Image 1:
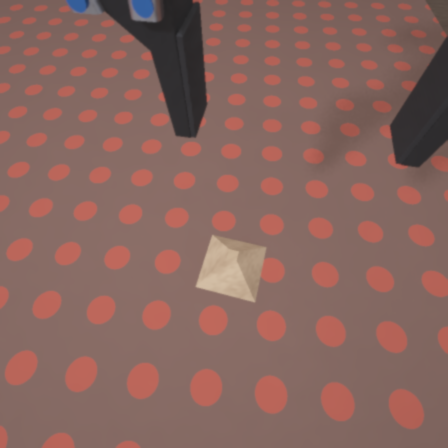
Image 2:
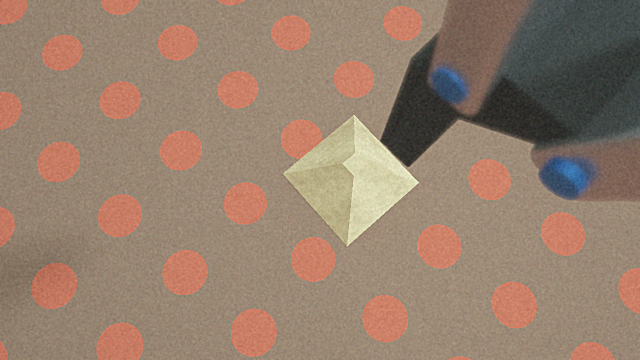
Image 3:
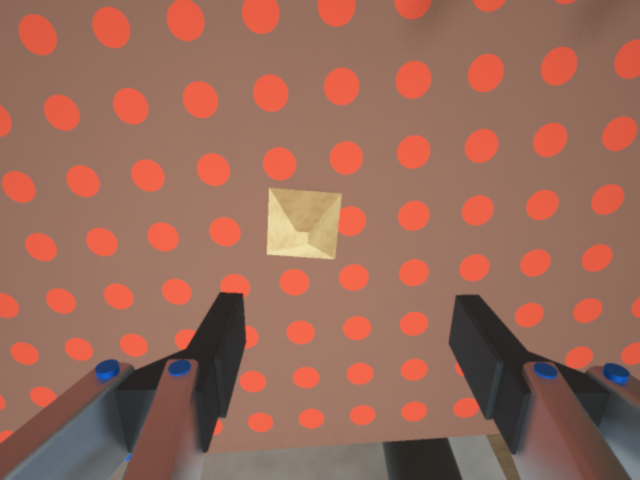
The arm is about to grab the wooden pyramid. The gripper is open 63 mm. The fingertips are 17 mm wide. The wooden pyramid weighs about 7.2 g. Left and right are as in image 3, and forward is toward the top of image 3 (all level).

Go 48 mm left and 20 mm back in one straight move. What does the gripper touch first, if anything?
Nothing
